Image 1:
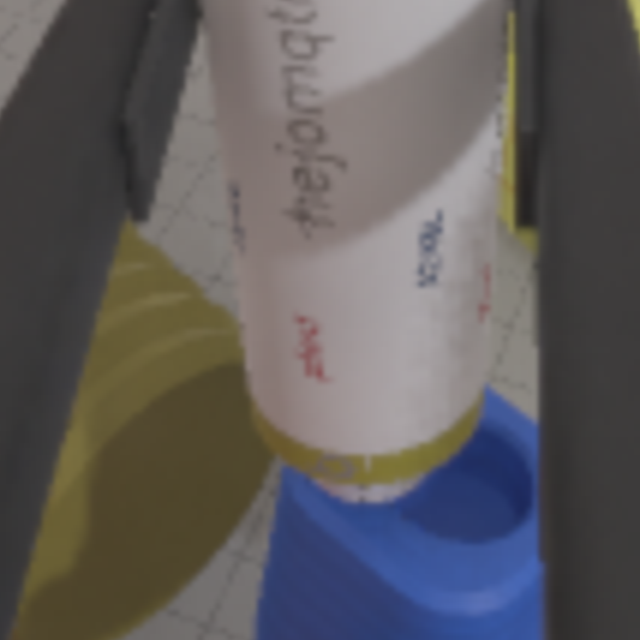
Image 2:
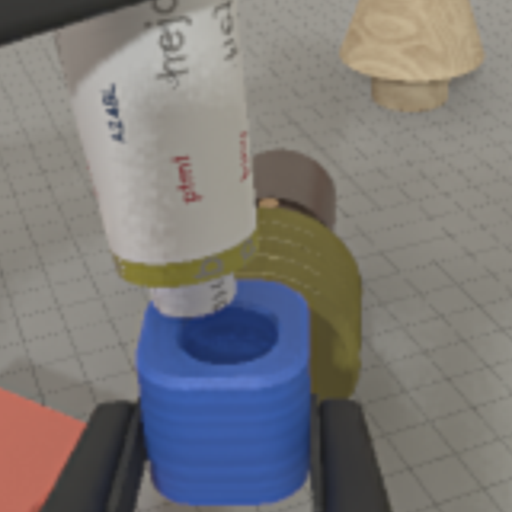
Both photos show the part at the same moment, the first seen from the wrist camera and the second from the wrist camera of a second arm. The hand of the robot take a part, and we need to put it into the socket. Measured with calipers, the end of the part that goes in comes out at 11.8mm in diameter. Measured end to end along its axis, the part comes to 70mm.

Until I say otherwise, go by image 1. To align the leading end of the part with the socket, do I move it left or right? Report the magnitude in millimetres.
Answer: Right, 8.2 mm

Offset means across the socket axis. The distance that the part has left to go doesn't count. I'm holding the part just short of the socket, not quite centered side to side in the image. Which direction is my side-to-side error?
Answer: Leftward.

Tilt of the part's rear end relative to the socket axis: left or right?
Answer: Left

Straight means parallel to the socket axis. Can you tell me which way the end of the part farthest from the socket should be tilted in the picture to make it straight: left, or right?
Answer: Right
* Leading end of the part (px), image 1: (369, 451)
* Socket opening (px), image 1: (460, 473)
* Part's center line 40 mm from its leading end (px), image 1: (360, 74)
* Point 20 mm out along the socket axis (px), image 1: (501, 301)
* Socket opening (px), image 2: (228, 331)
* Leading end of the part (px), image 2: (195, 298)
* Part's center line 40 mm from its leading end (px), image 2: (144, 16)
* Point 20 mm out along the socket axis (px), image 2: (220, 204)
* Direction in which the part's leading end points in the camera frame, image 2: [0.12, 0.91, 0.41]
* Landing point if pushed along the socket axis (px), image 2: (195, 304)
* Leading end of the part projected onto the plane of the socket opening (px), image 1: (367, 460)
